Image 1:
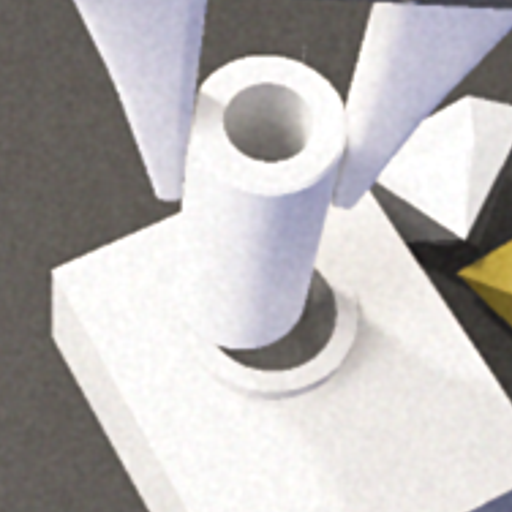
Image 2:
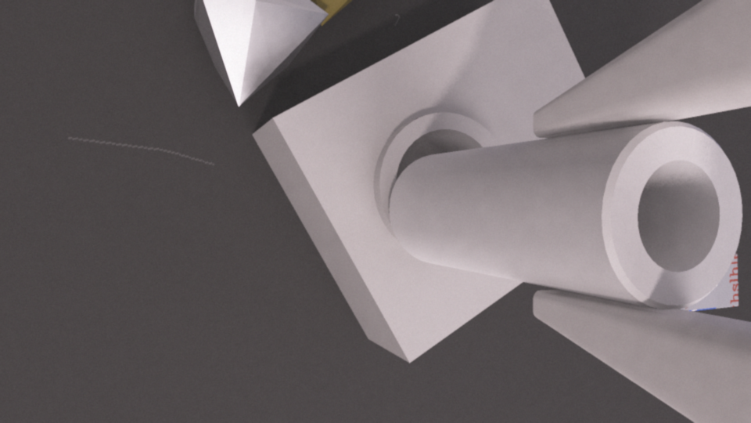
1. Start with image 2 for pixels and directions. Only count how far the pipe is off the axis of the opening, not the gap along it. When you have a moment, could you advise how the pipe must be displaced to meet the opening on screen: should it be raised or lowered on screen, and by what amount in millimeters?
Raised, 6.5 mm
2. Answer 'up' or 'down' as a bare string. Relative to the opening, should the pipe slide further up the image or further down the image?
up
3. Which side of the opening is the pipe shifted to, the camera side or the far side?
The camera side, 4.2 mm.
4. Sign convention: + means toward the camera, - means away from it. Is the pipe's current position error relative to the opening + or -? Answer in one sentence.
The error is +.
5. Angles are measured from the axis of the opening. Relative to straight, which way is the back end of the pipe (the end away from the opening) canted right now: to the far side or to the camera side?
Far side
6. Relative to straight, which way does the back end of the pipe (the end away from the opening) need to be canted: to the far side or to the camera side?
Camera side
